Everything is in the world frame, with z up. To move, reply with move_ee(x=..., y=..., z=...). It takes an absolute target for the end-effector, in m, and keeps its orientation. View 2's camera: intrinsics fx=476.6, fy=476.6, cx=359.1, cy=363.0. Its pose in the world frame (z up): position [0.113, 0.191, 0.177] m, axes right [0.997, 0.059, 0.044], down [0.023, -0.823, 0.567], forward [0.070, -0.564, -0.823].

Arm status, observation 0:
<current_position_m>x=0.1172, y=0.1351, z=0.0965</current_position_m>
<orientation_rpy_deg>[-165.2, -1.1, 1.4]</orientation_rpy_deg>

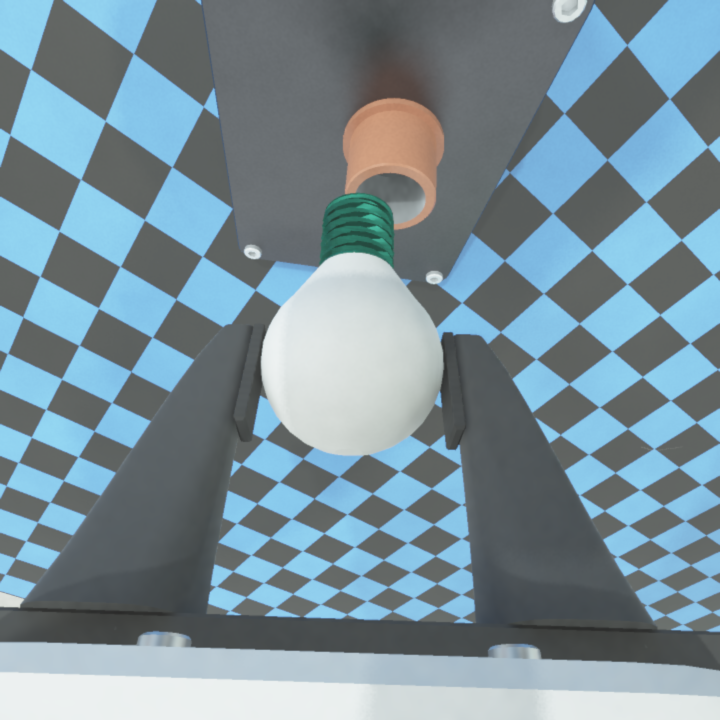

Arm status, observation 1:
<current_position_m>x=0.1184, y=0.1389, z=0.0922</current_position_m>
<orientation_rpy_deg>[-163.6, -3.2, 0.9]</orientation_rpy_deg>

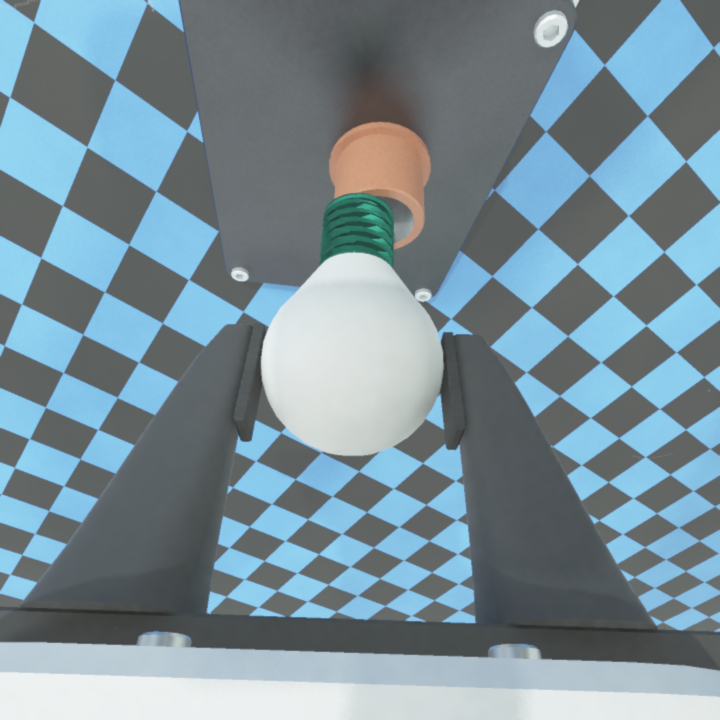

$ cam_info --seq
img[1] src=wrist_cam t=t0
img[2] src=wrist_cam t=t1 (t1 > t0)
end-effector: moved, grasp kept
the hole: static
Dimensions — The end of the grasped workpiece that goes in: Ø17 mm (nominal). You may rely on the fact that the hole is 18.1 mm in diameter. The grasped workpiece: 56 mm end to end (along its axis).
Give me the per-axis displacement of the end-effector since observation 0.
x=0.0012, y=0.0038, z=-0.0043
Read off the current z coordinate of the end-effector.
0.0922 m
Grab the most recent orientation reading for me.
[-163.6, -3.2, 0.9]
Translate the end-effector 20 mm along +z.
move_ee(x=0.1184, y=0.1389, z=0.1122)
